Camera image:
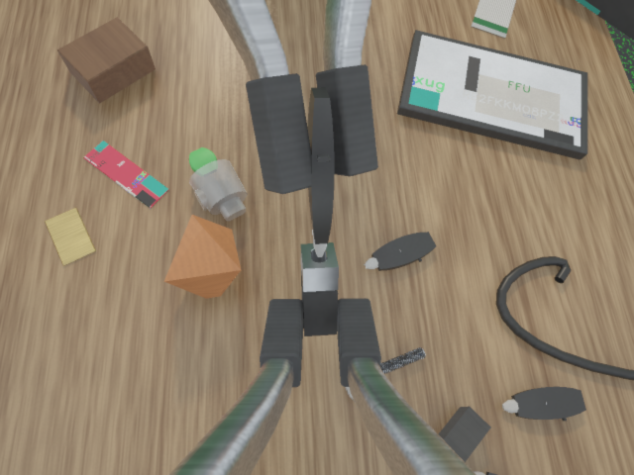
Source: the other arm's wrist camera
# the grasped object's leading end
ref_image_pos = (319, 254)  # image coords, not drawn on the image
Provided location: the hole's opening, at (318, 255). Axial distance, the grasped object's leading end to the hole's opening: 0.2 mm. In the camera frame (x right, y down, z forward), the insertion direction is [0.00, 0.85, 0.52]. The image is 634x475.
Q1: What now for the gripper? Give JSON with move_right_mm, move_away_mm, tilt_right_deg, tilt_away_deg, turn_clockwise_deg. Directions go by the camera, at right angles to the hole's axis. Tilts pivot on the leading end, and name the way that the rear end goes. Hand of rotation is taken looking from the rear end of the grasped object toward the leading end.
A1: {"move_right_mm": -0.2, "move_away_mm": 0.0, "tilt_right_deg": 0, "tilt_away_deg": 0, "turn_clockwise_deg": 0}
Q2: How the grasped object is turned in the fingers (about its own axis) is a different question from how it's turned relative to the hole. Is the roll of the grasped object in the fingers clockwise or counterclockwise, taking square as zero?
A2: clockwise
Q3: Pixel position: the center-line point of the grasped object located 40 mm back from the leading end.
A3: (320, 101)
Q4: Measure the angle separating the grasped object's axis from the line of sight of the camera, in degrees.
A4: 57 deg
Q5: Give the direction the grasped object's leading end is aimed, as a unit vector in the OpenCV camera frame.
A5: [0.00, 0.86, 0.52]
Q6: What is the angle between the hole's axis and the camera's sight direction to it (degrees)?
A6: 56 deg
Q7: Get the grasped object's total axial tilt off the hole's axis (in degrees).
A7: 0 deg
